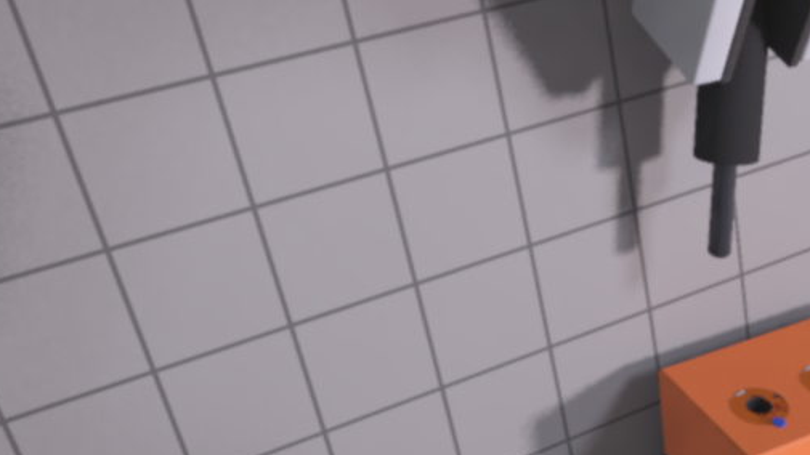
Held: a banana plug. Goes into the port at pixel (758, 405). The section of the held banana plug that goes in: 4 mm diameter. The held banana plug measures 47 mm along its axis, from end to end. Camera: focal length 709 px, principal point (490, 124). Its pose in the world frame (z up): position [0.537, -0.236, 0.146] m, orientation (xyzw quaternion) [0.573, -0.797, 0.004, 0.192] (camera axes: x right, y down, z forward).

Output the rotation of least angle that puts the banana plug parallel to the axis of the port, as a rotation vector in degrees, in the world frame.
[0, 0, 8]
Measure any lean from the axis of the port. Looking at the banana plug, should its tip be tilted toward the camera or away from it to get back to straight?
away
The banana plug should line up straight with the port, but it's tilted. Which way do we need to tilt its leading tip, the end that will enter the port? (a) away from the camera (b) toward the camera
a
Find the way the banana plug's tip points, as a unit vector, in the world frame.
[-0.96, 0.28, 0.00]
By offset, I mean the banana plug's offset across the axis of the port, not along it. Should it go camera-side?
Yes.
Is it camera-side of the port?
No.
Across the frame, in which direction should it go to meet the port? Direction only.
right
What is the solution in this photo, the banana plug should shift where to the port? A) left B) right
B
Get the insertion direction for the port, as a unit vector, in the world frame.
[-0.99, 0.15, 0.00]
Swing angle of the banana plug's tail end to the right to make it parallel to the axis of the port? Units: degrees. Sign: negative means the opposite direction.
-6
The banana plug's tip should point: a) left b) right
b
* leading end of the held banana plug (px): (718, 255)
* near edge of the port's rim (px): (759, 414)
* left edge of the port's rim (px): (745, 404)
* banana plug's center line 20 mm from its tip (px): (726, 145)
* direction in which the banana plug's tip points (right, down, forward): [0.01, 0.97, 0.23]
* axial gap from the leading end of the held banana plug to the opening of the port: 25.4 mm
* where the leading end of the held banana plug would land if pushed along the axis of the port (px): (725, 378)
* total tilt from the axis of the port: 8°
